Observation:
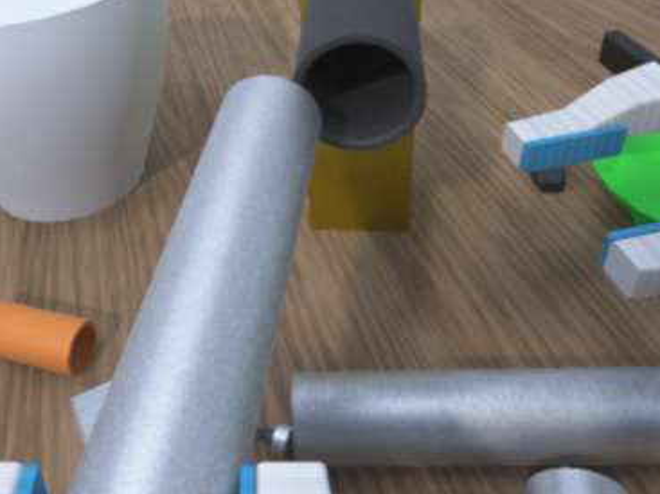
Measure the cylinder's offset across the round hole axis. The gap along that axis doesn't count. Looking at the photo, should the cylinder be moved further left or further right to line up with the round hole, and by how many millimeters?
Further right, 18.4 mm

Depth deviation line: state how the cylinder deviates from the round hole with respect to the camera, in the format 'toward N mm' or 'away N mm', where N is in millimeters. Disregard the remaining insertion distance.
away 4.1 mm

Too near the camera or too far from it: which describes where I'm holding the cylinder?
Too far from it.

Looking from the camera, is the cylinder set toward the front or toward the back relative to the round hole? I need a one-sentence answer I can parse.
It is set toward the back.

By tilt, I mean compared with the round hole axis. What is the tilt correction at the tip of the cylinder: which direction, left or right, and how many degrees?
Left, 4.2°

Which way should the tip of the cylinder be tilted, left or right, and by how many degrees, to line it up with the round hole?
Left, 4.2 degrees

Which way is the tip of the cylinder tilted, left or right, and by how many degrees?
Right, 4.2 degrees

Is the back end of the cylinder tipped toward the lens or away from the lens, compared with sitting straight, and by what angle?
Away from the lens, 7.2°
